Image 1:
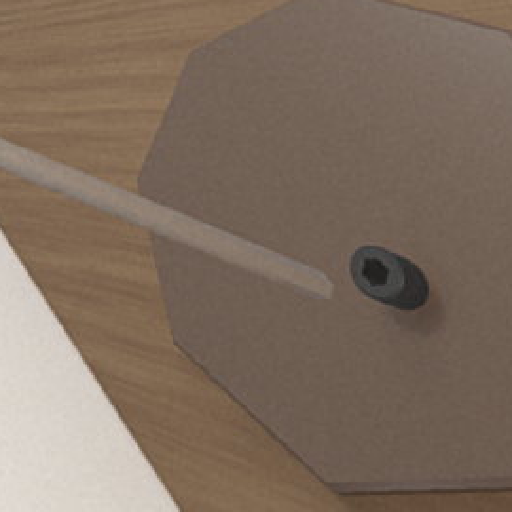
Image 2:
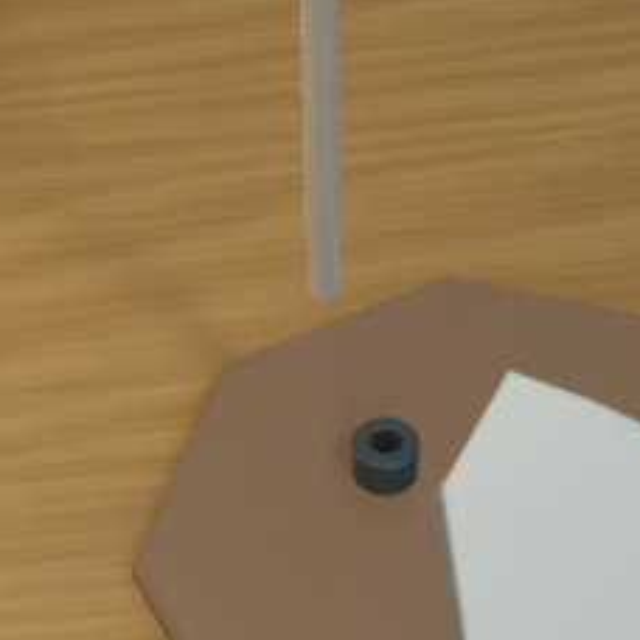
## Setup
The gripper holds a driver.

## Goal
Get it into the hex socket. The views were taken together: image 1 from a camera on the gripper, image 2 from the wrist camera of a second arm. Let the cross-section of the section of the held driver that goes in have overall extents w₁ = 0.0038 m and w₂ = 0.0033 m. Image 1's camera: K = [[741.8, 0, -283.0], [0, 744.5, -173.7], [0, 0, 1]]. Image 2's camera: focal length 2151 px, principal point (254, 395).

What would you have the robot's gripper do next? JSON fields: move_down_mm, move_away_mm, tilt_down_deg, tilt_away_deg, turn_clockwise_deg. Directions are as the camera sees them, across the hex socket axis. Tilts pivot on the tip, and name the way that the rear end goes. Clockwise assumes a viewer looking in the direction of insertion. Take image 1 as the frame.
{"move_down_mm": -5.1, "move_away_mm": 7.8, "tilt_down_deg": 0, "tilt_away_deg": 0, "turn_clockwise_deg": 0}

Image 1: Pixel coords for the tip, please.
(321, 286)

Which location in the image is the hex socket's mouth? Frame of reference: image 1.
(374, 271)

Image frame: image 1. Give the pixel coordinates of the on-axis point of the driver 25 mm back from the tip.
(187, 230)

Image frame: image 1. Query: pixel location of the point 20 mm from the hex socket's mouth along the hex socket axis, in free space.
(279, 231)

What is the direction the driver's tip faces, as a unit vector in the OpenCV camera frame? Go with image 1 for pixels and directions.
[0.90, 0.41, 0.15]

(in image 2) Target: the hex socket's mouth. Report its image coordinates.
(385, 440)

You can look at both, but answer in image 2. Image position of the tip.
(323, 290)

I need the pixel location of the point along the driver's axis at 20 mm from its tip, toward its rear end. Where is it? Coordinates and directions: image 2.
(321, 162)

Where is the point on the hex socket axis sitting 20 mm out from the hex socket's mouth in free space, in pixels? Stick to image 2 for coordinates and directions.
(387, 328)

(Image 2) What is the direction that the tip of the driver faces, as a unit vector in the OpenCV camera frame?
[0.03, 0.65, 0.76]

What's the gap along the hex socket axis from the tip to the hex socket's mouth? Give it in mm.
20.2 mm

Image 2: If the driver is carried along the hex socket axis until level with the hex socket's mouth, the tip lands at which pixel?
(325, 404)

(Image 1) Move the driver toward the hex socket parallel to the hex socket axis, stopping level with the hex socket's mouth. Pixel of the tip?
(423, 328)
